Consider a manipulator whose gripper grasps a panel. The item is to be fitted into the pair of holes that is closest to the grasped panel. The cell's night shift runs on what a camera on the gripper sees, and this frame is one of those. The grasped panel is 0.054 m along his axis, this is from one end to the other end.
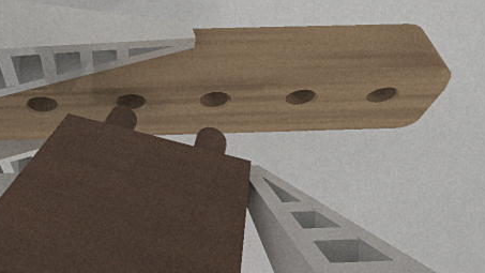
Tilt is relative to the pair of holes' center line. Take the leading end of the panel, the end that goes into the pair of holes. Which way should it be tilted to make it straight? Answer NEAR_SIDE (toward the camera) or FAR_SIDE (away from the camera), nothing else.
NEAR_SIDE

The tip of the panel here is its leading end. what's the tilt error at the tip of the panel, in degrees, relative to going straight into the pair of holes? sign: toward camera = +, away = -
-29.5°

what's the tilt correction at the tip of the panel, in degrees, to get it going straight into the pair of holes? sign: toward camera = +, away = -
+29.5°

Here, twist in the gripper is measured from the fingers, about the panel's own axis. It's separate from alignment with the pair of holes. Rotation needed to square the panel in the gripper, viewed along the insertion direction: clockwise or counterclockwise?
Counterclockwise

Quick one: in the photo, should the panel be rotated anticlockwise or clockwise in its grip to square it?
It should be rotated anticlockwise in its grip.

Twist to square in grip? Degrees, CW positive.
-4.8°

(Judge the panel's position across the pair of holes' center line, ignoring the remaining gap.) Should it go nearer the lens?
No

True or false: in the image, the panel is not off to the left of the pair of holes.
False

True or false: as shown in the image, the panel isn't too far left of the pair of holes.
False

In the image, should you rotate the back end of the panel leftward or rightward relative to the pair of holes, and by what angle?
Rightward, 16.5°
